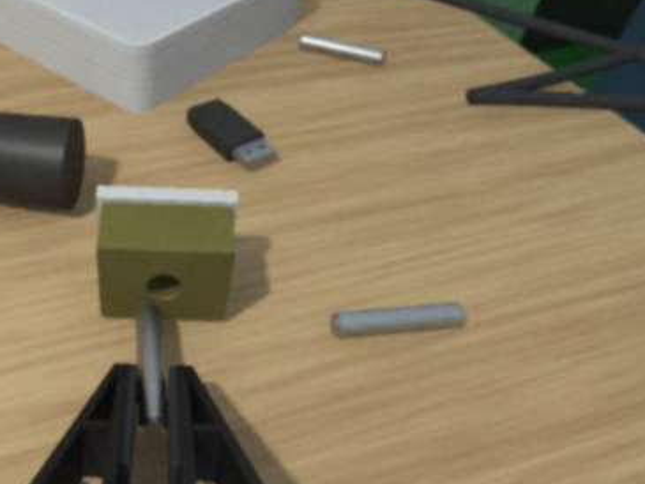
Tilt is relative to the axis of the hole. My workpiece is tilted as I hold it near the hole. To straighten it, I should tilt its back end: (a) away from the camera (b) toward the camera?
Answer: a
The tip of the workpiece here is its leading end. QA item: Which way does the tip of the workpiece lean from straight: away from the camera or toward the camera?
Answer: The tip leans 5° away from the camera.
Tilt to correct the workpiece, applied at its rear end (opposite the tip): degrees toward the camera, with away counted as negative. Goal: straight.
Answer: -5°
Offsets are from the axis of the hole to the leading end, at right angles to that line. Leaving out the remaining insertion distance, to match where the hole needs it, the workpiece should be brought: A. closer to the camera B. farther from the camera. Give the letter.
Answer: A
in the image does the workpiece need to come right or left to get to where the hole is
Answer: right
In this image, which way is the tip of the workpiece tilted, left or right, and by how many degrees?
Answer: Left, 4 degrees
